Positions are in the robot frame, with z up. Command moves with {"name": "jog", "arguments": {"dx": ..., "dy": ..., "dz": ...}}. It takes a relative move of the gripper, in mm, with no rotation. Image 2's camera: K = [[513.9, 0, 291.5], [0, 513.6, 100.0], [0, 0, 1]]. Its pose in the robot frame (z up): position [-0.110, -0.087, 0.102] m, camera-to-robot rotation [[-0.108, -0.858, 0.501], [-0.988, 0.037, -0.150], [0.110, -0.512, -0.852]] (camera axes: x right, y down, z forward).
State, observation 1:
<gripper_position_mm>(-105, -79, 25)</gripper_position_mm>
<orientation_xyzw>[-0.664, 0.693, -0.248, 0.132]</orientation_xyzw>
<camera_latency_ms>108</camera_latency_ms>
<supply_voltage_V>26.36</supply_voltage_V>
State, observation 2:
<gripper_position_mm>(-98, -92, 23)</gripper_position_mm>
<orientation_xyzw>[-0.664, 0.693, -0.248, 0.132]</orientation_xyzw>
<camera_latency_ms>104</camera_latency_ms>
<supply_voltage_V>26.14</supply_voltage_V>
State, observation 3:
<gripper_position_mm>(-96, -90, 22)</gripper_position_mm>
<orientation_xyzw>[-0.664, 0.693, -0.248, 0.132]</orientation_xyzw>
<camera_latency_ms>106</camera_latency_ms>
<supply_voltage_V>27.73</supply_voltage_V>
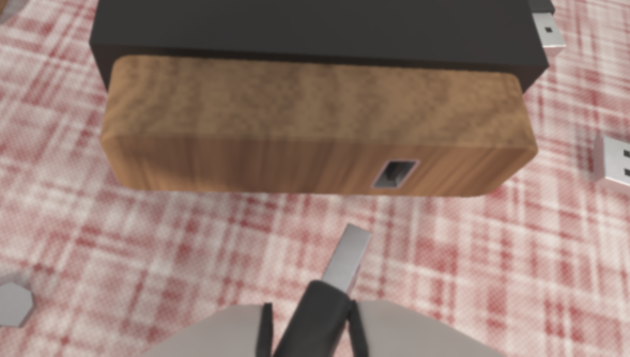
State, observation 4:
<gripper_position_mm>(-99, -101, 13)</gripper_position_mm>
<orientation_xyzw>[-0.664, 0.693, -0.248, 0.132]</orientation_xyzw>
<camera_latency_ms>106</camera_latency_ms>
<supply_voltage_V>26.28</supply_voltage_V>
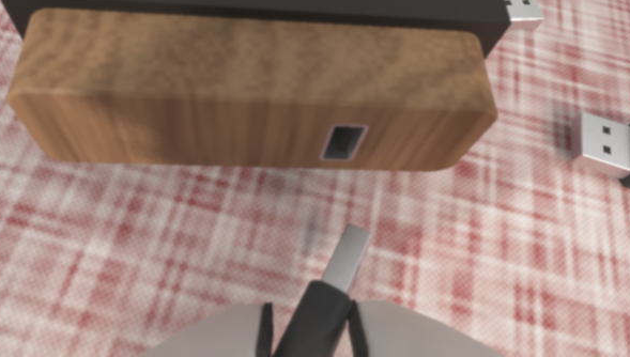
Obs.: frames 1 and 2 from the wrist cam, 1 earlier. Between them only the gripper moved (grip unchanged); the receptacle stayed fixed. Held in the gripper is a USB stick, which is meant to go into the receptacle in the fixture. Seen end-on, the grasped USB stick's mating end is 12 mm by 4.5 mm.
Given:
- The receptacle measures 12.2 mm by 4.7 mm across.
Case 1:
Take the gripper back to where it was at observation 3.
{"name": "jog", "arguments": {"dx": 3, "dy": 11, "dz": 9}}
